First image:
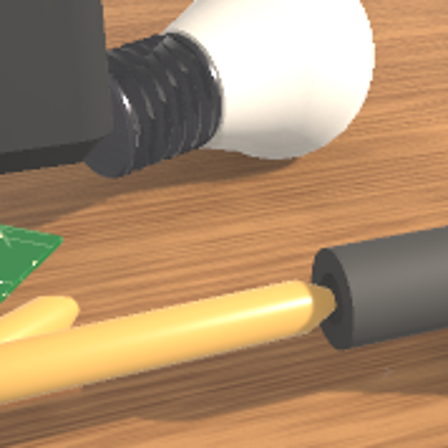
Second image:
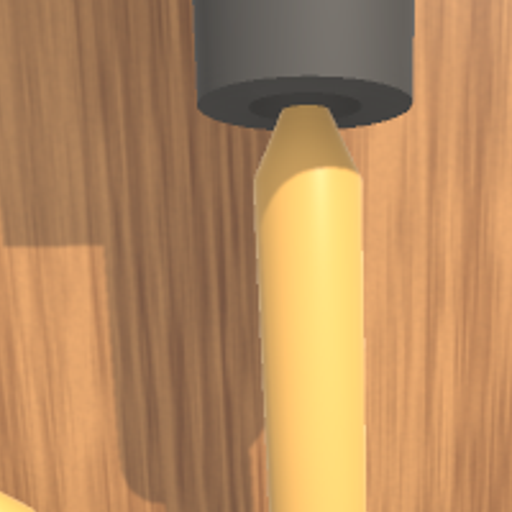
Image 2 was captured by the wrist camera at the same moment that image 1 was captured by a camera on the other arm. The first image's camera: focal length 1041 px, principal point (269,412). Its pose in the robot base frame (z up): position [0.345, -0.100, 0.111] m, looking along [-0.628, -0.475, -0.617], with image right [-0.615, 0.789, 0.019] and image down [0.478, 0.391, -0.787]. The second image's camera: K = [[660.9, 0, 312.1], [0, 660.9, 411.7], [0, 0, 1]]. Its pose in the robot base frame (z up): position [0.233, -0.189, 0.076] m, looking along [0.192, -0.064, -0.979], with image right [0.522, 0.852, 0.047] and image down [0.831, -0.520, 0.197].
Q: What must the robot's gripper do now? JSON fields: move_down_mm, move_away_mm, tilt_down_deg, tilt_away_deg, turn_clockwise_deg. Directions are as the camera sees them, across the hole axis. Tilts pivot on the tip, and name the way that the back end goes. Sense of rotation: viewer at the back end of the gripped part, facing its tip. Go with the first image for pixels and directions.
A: {"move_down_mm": 0.0, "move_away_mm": 0.0, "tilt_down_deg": -1, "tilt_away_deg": 0, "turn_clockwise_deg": 0}
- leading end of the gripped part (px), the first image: (330,300)
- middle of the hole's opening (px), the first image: (331,299)
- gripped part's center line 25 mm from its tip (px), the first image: (186,332)
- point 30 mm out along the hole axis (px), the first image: (155,334)
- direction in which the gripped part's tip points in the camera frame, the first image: [0.92, -0.23, 0.30]
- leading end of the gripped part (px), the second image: (305,110)
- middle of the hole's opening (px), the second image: (305,108)
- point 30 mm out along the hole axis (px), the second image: (310,471)
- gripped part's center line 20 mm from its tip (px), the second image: (313,360)
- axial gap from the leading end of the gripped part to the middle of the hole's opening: 0 mm
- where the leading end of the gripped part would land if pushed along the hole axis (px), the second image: (305,108)
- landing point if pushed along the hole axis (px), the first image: (331,299)
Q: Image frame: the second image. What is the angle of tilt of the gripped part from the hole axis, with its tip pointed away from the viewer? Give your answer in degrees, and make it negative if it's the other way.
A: -1
